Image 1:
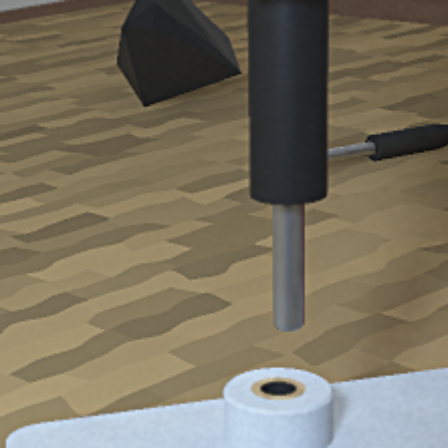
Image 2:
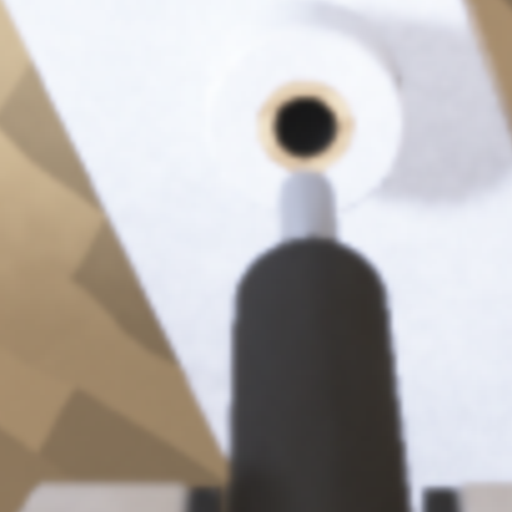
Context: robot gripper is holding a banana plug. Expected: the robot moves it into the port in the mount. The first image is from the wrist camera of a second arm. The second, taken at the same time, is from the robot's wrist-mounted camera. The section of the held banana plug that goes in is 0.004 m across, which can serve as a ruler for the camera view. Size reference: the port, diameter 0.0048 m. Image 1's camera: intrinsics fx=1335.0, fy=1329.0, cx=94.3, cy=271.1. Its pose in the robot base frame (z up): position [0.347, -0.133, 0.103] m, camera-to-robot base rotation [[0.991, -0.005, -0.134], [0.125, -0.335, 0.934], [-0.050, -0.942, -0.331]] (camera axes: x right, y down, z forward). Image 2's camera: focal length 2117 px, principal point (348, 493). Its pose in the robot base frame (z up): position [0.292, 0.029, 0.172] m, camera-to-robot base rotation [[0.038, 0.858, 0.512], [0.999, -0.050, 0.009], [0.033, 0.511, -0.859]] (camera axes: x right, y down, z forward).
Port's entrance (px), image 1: (278, 388)
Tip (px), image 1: (288, 327)
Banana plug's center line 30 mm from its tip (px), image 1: (288, 99)
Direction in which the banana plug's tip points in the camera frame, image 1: [0.05, 0.94, 0.33]
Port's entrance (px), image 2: (305, 127)
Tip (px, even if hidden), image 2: (306, 193)
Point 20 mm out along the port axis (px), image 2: (310, 243)
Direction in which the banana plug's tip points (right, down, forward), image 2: [-0.03, -0.51, 0.86]
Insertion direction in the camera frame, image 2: [-0.03, -0.51, 0.86]
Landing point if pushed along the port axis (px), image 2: (304, 145)
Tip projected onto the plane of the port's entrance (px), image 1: (288, 389)

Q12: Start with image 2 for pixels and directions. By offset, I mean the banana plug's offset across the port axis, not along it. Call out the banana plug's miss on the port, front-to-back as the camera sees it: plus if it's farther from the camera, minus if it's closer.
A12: +1.4 mm

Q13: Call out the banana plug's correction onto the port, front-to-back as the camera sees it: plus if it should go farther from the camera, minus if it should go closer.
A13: -1.4 mm

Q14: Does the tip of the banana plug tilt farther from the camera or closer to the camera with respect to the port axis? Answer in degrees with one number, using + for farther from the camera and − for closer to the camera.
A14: 0
